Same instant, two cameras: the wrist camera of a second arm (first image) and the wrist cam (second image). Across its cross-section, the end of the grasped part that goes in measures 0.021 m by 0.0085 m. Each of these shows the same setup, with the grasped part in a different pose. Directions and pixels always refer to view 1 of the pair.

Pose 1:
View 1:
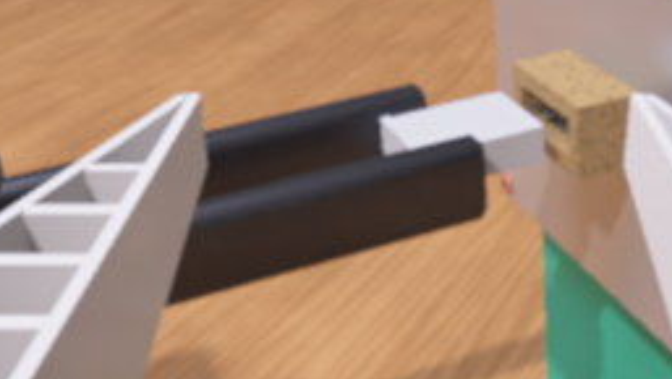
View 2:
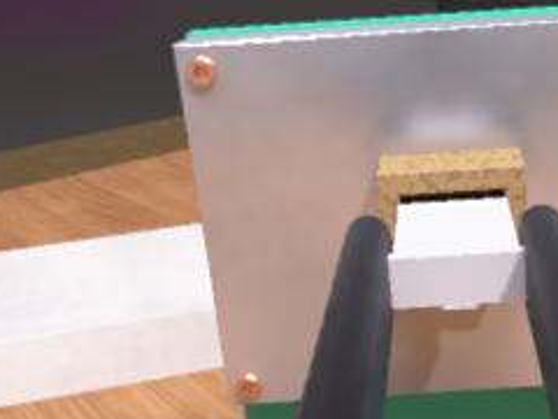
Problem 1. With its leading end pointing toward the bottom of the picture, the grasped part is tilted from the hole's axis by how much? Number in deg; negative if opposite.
0.0

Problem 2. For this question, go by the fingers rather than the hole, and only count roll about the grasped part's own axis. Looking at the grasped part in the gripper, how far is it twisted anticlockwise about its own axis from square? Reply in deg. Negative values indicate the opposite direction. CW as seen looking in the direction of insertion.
0.0

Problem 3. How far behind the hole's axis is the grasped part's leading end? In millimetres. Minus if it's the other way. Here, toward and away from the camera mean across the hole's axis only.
0.0

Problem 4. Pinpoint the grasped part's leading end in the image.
[522, 125]

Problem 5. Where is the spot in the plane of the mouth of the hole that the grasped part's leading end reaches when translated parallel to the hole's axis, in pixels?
[544, 119]

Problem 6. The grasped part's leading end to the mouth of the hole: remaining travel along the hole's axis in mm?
5.5 mm

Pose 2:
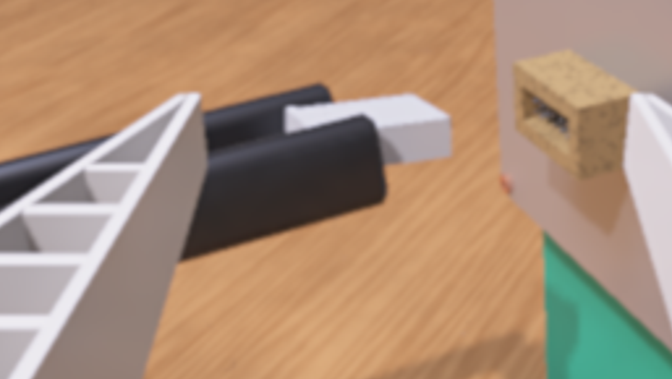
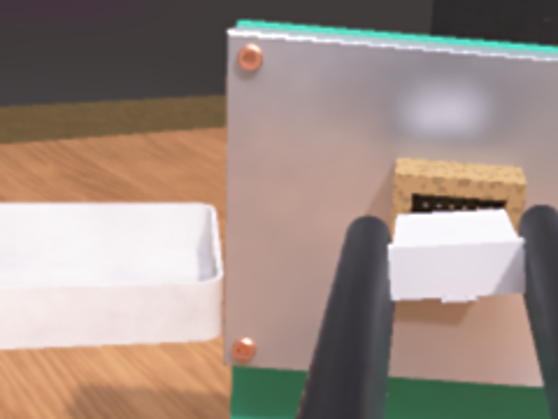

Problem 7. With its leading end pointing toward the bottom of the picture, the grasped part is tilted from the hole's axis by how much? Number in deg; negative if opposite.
5.8

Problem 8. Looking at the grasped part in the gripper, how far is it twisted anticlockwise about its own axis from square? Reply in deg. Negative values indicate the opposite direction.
-0.9

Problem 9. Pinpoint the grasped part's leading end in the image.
[431, 124]

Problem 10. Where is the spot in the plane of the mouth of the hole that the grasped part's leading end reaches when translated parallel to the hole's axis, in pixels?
[539, 98]

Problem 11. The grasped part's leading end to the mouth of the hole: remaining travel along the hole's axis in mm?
26.4 mm

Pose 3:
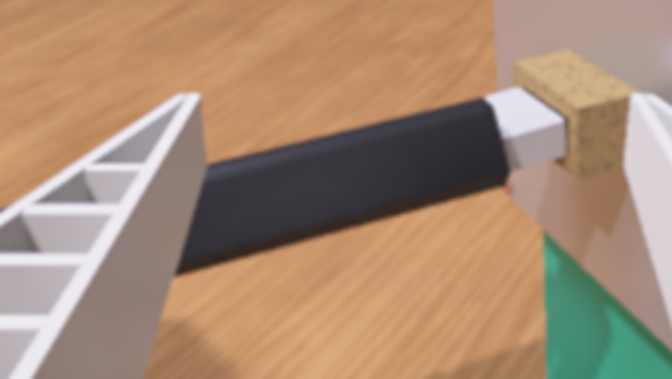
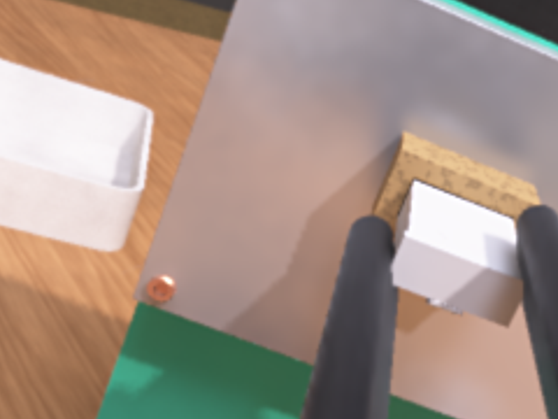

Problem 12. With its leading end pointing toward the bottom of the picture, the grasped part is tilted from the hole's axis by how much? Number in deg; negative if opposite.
-2.3

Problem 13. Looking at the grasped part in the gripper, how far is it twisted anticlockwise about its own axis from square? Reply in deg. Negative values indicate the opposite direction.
-26.5

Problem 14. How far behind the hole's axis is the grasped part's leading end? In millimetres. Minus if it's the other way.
0.0

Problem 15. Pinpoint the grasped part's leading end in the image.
[542, 119]

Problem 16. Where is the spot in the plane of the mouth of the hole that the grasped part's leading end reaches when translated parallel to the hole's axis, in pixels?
[544, 119]

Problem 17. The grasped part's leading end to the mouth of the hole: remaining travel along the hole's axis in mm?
0.4 mm
